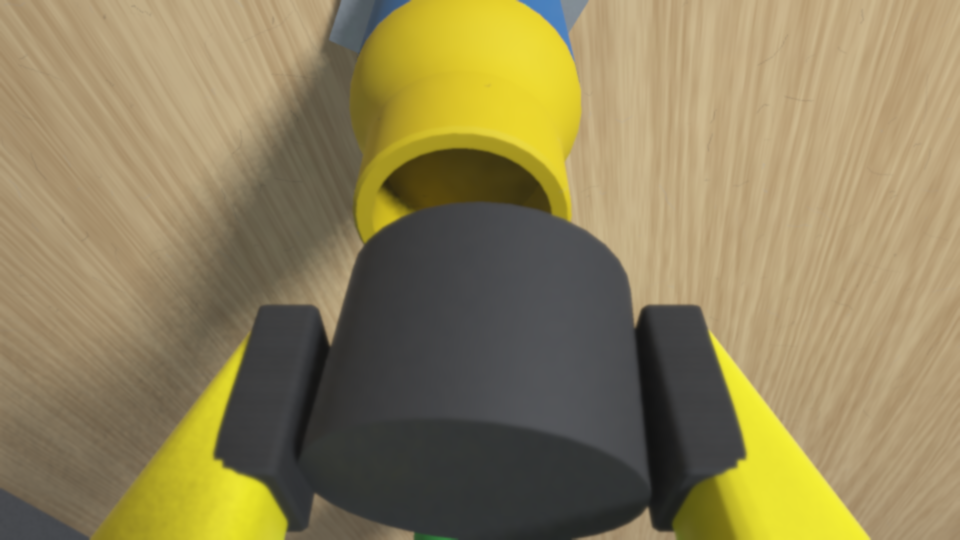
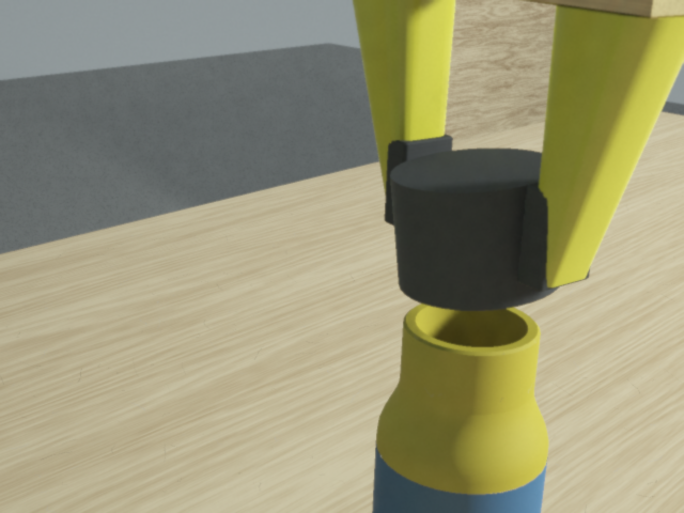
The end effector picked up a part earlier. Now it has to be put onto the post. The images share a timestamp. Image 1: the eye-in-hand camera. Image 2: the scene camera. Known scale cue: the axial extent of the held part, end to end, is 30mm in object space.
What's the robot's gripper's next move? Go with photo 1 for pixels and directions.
Tilt the part's back end 5° right and 5° toward the camera, pivoting on its leading end. Move the part 4.5 mm left and 2.6 mm toward the camera. Then push it straight on.

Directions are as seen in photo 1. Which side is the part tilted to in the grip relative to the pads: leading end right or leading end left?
right
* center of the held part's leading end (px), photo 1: (489, 299)
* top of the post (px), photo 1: (462, 223)
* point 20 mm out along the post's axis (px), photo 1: (459, 314)
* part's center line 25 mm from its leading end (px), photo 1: (475, 456)
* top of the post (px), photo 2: (471, 323)
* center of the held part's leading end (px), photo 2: (480, 279)
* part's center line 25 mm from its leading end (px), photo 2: (475, 187)
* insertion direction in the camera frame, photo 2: [-0.03, 0.94, 0.35]
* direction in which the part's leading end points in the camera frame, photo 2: [0.09, 0.94, 0.33]
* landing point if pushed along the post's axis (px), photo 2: (475, 331)
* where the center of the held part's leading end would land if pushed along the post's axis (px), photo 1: (488, 235)

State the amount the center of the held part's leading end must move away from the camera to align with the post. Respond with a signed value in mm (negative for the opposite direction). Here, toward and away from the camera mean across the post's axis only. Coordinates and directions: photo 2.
5.0

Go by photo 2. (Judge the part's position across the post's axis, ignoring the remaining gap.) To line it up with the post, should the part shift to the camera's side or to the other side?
the other side
